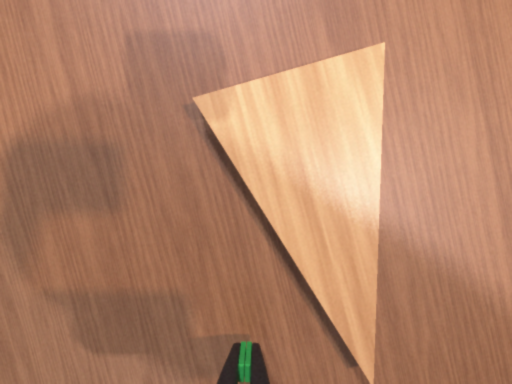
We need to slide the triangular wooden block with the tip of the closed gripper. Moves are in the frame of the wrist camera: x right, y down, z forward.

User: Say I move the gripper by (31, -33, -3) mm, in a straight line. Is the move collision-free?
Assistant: No

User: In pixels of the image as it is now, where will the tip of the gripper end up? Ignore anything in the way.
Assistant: (326, 265)

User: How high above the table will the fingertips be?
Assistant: 7 mm
